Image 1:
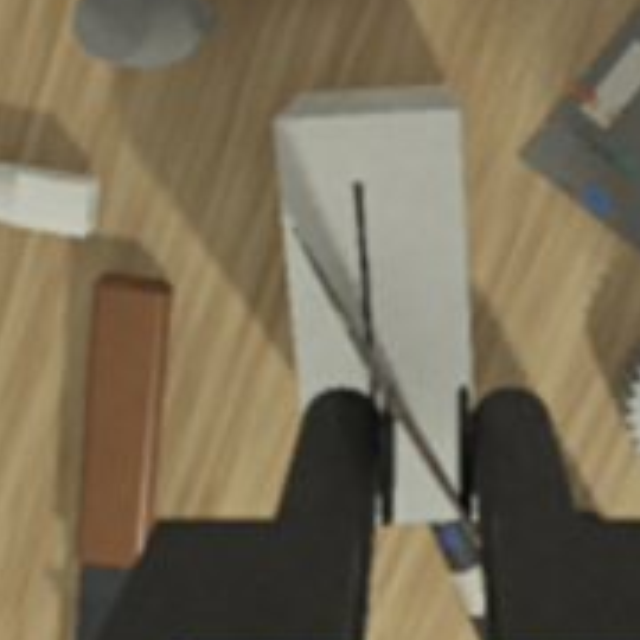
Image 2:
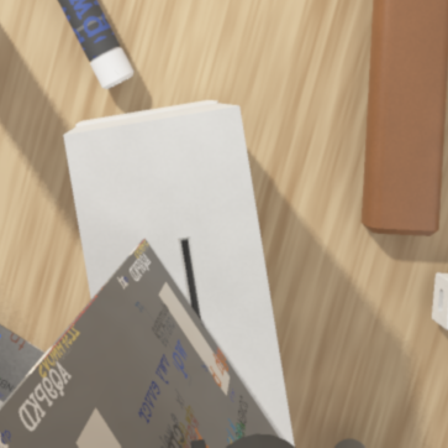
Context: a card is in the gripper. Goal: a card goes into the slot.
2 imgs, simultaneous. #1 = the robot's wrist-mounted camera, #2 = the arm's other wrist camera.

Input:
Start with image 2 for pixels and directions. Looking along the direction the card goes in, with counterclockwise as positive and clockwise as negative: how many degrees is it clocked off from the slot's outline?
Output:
26°
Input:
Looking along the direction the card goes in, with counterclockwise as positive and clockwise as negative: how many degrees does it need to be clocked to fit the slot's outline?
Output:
-26°
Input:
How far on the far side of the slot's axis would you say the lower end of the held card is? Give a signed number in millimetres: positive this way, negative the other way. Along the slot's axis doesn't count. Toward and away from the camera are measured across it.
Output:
-4.5
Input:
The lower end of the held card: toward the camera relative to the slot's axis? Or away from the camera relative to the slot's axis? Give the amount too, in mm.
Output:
4.5 mm toward
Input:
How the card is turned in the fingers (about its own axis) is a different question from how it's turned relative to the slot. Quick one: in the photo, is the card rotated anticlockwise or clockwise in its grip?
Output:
It's rotated anticlockwise in its grip.
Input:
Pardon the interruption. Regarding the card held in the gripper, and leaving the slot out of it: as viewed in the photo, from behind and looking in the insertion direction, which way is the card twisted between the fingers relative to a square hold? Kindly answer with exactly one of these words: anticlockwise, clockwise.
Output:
anticlockwise
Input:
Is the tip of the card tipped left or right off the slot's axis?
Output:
right
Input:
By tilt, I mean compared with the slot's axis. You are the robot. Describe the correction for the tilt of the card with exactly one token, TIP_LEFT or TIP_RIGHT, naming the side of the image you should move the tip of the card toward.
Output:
TIP_LEFT
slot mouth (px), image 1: (366, 303)
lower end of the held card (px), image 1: (355, 328)
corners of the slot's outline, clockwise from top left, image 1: (353, 184), (361, 183), (378, 414), (370, 414)
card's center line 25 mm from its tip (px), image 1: (377, 366)
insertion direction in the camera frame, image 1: [-0.02, -0.27, 0.96]
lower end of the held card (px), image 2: (213, 342)
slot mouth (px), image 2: (204, 360)
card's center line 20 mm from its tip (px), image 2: (203, 382)
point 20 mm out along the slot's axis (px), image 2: (215, 401)
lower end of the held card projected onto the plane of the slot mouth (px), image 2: (212, 337)
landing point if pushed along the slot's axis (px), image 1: (356, 324)
